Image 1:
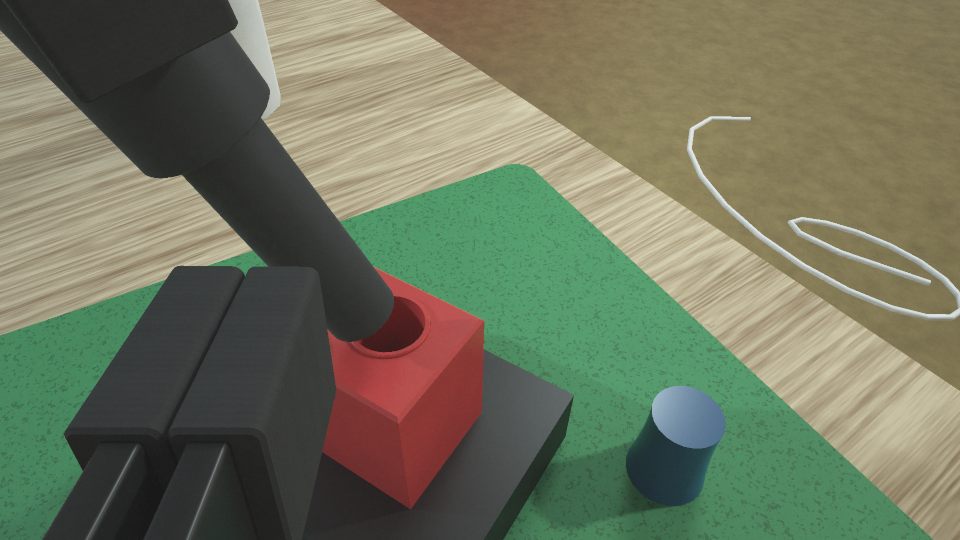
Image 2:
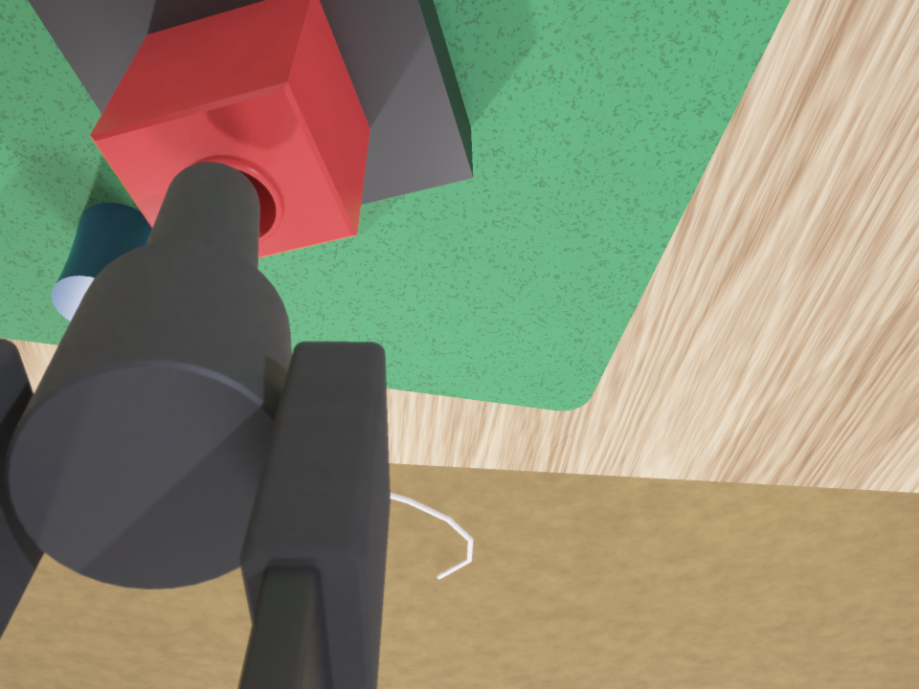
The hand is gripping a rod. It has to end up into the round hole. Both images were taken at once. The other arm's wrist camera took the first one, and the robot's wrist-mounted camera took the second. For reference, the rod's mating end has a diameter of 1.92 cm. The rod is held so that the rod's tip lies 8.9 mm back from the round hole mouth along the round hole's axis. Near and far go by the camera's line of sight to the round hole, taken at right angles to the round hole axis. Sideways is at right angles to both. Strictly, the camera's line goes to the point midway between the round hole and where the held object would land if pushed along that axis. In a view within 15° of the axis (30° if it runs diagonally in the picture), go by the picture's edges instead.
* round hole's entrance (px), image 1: (388, 323)
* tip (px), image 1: (365, 315)
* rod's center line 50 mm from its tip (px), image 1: (252, 182)
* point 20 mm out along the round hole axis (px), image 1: (381, 273)
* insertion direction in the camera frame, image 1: [-0.01, 0.71, 0.70]
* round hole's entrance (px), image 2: (229, 206)
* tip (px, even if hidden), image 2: (213, 204)
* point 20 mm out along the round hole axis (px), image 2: (212, 263)
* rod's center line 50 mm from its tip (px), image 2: (195, 295)
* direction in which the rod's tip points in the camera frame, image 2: [-0.20, -0.44, 0.87]
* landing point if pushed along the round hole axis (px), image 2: (221, 180)
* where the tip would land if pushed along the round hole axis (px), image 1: (368, 336)
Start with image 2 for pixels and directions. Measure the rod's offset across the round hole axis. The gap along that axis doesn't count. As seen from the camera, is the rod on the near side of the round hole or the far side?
near
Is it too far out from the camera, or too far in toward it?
Too far in toward the camera, 6.3 mm.
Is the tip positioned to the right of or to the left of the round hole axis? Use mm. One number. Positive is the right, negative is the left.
-3.3
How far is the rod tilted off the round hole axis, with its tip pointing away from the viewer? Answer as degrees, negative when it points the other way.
21
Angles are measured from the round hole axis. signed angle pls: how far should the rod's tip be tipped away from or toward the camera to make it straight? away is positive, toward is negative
-21°
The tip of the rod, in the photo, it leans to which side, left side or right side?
left
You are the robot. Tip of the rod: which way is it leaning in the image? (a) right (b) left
b
